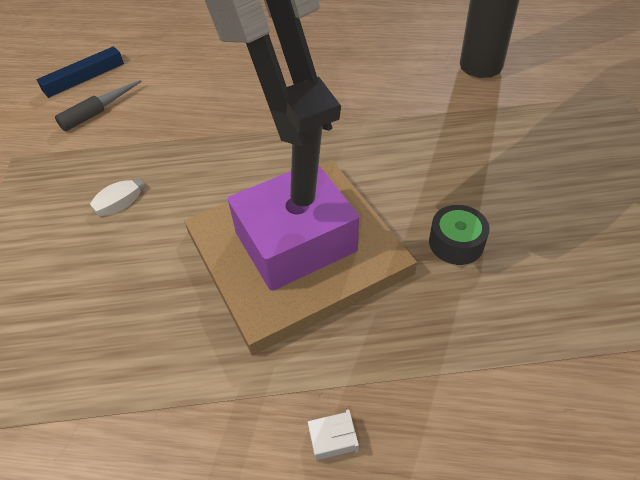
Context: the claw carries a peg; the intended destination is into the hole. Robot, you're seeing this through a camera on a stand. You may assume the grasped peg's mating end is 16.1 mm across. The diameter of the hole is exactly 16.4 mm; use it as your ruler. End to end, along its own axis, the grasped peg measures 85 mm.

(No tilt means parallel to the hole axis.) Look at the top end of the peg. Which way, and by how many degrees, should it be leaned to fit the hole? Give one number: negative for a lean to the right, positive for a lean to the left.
+5°
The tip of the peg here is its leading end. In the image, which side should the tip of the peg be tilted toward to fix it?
Right
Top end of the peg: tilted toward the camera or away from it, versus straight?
Toward
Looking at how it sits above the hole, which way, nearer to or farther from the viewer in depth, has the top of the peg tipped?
Toward the viewer
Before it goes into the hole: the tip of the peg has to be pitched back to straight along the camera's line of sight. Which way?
Toward the lens
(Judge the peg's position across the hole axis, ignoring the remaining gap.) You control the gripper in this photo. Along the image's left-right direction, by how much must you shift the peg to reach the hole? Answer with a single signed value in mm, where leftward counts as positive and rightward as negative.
+4.0 mm
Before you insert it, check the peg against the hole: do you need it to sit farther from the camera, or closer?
Farther
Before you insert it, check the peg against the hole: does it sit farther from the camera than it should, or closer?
Closer
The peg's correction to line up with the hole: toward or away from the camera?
Away
